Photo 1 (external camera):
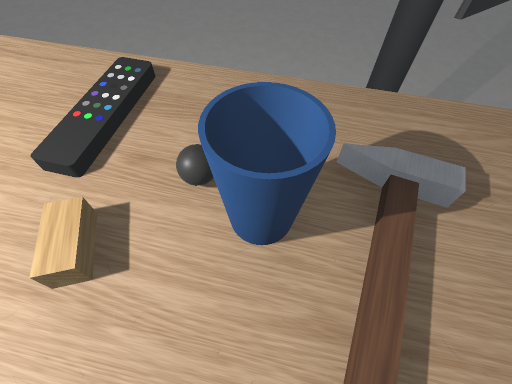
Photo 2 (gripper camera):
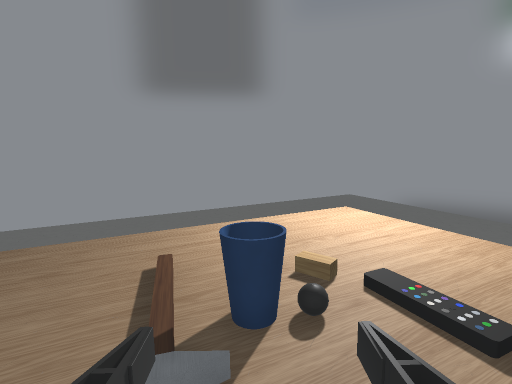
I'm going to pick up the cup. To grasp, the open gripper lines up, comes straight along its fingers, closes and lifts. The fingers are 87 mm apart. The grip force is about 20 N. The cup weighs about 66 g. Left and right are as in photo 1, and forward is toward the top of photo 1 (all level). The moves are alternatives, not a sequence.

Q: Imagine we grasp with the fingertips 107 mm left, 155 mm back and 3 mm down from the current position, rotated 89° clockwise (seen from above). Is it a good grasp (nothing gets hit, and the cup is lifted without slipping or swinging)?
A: Yes

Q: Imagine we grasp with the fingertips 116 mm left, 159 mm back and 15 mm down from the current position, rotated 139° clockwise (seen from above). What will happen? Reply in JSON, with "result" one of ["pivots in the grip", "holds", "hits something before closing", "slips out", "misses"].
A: {"result": "holds"}

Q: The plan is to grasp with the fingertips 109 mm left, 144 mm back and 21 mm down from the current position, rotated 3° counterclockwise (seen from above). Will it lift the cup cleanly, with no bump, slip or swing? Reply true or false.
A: true
